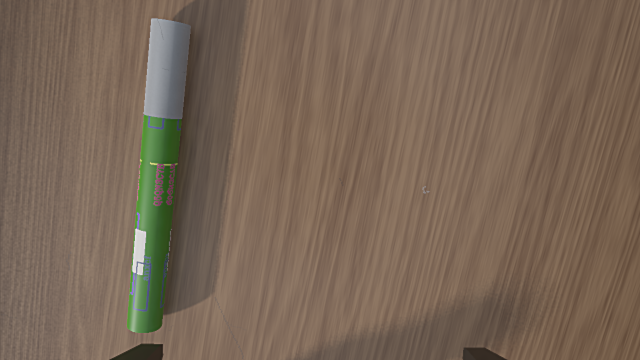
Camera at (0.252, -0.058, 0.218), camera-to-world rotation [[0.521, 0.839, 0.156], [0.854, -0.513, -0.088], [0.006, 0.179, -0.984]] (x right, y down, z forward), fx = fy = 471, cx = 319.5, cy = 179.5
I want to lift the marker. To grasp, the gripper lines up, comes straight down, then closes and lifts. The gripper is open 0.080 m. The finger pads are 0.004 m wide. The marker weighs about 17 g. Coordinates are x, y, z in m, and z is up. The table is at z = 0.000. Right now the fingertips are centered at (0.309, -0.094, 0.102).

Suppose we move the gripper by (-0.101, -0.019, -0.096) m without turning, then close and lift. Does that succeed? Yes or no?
Yes

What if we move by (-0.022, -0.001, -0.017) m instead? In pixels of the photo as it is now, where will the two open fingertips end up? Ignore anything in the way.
(135, 261) and (407, 264)
